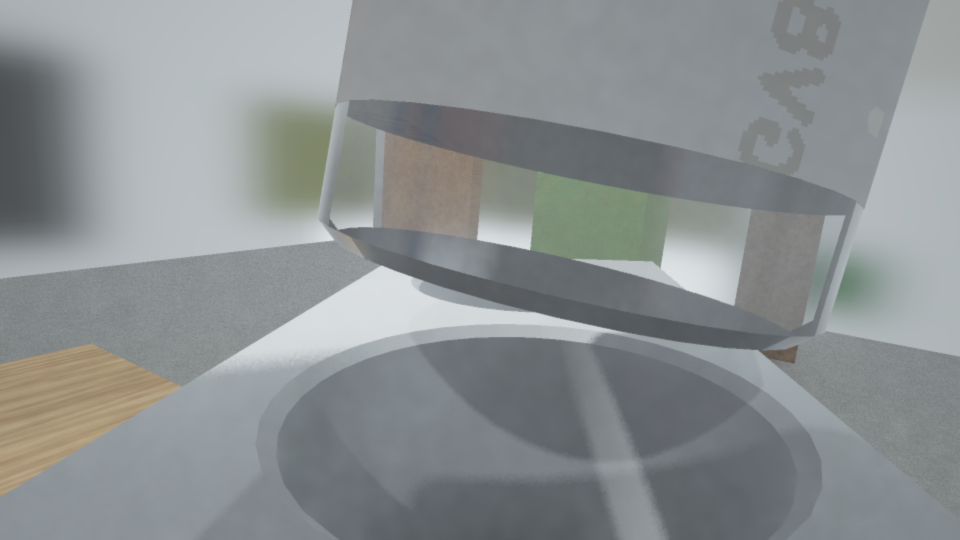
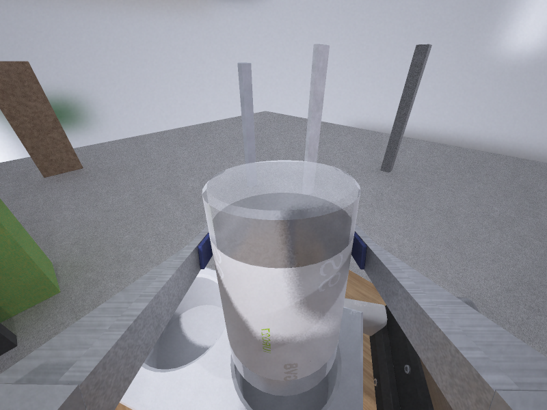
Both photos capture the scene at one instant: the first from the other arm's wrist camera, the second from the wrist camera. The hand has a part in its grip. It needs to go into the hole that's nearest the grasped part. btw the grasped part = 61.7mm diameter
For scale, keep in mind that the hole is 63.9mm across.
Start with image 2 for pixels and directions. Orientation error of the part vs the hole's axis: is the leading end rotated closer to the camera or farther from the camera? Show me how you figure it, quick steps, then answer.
Leading end at [283, 333]
50 mm back along its center line: [282, 267]
If it were straight, that would be at [283, 284]
The difference has a component of 18.0 px farther from the camera
At about 1.82 px/mm, that's 18.0 / 1.82 = 9.9 mm
Its tail end leans asin(9.9 / 50) = 11° that way, so its leading end points closer to the camera
So: Closer
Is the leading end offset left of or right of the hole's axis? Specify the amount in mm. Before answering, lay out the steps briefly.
Leading end at [283, 333], hole at [285, 351]
Gap along the axis ≈ 16.6 mm
Pushed straight in, it lands at [283, 345]
Its miss has a component of 2.4 px left
Scale that way ≈ 1.59 px/mm
Offset = 2.4 / 1.59 = 1.5 mm
So: Left, 1.5 mm
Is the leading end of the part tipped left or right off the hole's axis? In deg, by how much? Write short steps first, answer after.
Leading end at [283, 333]
50 mm back along its center line: [282, 267]
If it were straight, that would be at [283, 284]
The difference has a component of 1.5 px left
At about 2.1 px/mm, that's 1.5 / 2.1 = 0.7 mm
Its tail end leans asin(0.7 / 50) = 1° that way, so its leading end points right
So: Right, 1 degree
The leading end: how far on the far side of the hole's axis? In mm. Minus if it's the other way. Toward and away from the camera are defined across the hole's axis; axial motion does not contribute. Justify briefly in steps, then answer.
Image 2: leading end at [283, 333], hole at [285, 351]
Image 1: leading end at [553, 273], hole at [526, 396]
Let g be the gap along the axis, d the offset away from image 2's camera, and s the offset to the right in image 2
s ≈ -1.5 mm
In image 2 it looks 8.8 mm out along the axis: 0.33 g + 0.95 d + 0.01 s = 8.8
In image 1 it looks 16.1 mm out along the axis: 0.91 g + 0.11 d - 0.4 s = 16.1
Solving: g = 16.6 mm, d = 3.5 mm
So: 3.5
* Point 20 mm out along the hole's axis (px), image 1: [531, 250]
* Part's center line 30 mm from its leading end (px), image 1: [607, 42]
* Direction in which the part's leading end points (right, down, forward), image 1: [-0.21, 0.97, 0.14]
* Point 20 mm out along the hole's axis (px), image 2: [285, 337]
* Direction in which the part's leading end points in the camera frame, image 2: [0.02, 0.91, 0.42]
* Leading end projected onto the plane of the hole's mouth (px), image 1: [548, 390]
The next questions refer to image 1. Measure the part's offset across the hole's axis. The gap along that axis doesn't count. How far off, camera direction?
2.4 mm too far from the camera.
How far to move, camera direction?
2.4 mm toward the camera.
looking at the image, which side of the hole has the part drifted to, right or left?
right
